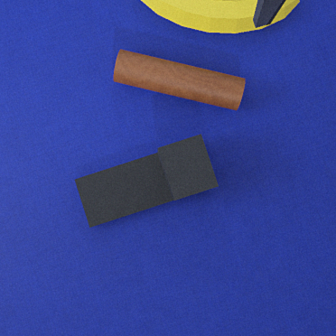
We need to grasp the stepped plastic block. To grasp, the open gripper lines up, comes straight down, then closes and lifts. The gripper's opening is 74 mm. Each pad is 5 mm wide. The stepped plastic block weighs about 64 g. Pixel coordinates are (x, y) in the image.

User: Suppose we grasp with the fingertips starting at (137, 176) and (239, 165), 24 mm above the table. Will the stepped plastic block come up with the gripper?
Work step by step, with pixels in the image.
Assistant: Way in: clear.
The fingers overlap it by 15 mm from their tips.
Width at the pads: 32 mm
Once gripped, the pads press on it about 10° from head-on.
Weight: about 64 g
Center of mass: (164, 176), 17 mm horizontally from the middle of where it's gripped
The pads can hold that.
Answer: Yes.
